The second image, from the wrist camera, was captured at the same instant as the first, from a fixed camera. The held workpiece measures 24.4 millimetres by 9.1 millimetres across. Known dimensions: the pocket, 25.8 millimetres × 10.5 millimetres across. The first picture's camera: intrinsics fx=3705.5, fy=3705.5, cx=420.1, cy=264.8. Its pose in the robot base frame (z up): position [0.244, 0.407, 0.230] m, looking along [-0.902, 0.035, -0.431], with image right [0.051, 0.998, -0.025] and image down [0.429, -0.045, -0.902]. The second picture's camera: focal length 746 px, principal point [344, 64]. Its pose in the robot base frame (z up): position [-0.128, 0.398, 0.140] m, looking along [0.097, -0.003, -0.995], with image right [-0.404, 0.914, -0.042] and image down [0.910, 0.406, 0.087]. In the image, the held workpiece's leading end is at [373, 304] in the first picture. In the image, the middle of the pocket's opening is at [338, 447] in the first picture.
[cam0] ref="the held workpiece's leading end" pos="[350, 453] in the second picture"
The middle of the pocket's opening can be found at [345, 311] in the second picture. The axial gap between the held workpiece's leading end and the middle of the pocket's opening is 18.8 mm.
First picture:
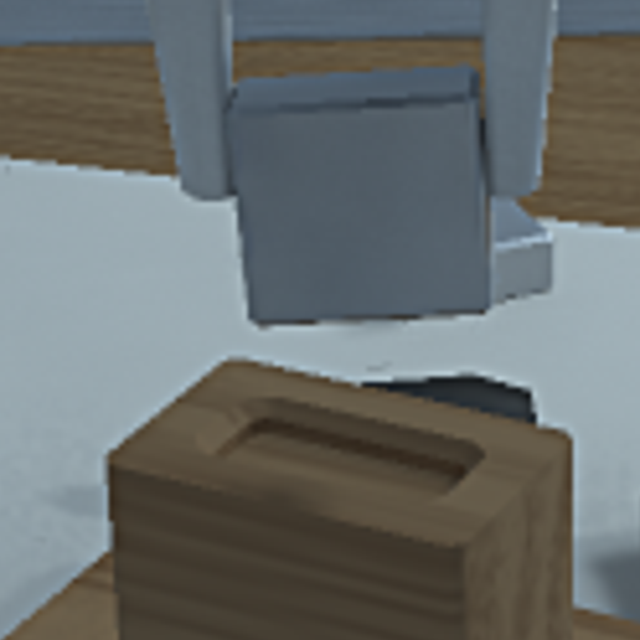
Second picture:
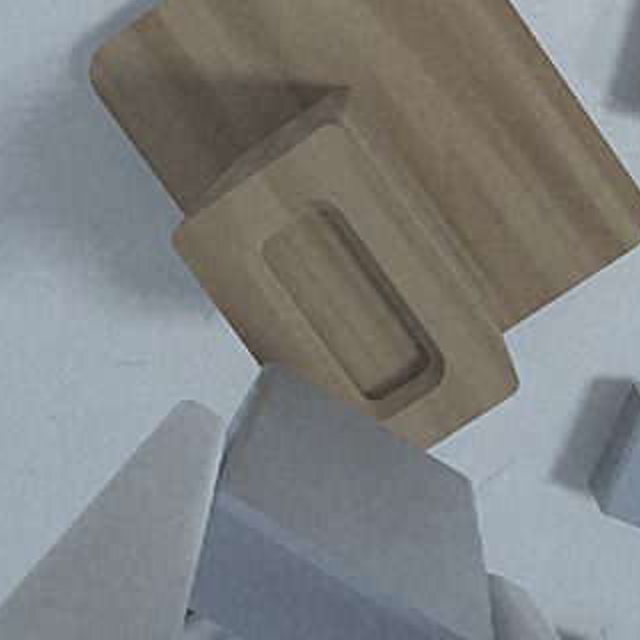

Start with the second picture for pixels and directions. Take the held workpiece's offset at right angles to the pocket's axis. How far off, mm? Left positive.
-1.8 mm

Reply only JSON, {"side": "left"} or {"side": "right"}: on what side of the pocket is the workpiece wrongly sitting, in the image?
{"side": "right"}

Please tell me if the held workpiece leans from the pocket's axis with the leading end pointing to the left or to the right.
Right

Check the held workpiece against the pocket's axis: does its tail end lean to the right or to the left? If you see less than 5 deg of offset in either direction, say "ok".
ok

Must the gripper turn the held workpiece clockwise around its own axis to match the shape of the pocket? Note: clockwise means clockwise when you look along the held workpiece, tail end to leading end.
Yes

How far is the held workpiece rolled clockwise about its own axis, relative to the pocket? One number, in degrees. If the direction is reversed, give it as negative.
-25

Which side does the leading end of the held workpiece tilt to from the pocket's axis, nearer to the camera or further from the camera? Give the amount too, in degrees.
Further, 3 deg

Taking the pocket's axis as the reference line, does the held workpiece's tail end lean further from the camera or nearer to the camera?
Nearer

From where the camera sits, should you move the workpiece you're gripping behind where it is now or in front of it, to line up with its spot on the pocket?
In front

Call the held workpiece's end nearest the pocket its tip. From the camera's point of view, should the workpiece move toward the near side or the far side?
Toward the near side.
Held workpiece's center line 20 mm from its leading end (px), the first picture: [355, 117]
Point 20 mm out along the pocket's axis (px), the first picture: [332, 271]
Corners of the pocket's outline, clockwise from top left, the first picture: [204, 443], [256, 401], [474, 451], [426, 496]
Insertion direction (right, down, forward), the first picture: [0.03, 0.90, 0.43]
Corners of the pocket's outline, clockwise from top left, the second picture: [252, 252], [319, 206], [437, 370], [369, 414]
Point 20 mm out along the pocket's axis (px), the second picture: [337, 395]
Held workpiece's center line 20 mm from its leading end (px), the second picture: [332, 599]
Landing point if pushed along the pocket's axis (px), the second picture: [355, 363]
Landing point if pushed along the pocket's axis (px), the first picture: [379, 471]
